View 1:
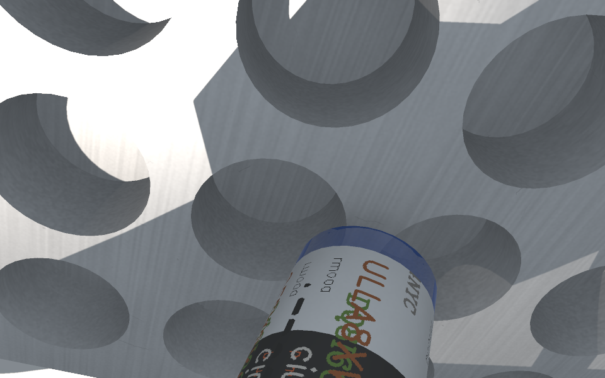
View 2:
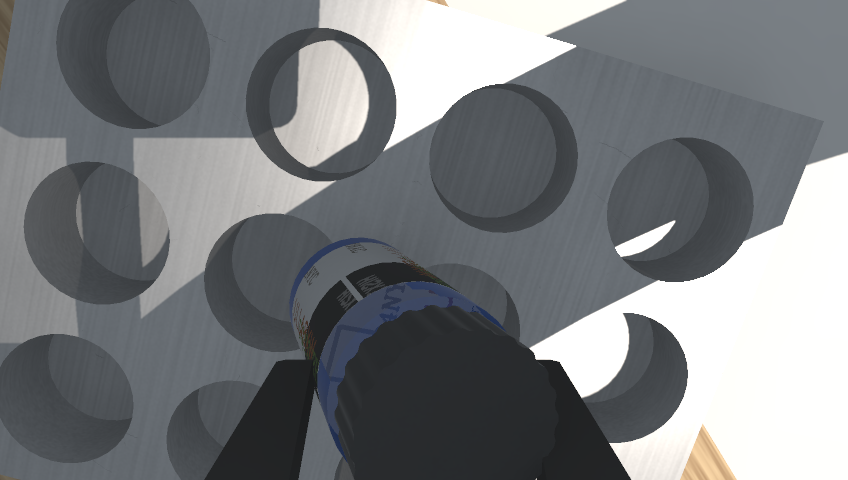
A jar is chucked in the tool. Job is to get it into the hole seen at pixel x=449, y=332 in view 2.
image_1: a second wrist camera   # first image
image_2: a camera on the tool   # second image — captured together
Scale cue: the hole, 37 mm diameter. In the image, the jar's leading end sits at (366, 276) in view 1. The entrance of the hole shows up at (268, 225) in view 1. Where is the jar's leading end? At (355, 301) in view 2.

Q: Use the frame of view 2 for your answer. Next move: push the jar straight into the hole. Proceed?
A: Not yet. Swing the jar's tail end 17° left and 2° away from the camera, pivoting on its leading end. Shift the jar 25 mm right and 8 mm away from the camera. Then push it straight in.
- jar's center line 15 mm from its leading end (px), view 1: (351, 324)
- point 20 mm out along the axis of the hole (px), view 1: (260, 287)
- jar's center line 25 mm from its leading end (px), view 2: (379, 332)
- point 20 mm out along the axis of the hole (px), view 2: (453, 361)
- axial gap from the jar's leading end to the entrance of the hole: 5 mm
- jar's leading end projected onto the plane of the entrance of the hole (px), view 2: (357, 295)
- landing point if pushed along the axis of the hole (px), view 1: (364, 260)

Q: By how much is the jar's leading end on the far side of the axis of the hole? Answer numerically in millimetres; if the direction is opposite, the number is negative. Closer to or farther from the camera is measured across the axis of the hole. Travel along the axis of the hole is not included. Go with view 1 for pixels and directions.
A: 11

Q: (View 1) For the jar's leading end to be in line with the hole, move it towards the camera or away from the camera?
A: towards

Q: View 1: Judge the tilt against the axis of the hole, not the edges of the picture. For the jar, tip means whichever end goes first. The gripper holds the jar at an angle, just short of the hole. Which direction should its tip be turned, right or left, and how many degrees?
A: Left, 17 degrees

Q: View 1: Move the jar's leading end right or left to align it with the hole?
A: left

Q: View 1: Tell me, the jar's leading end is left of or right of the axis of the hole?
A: right
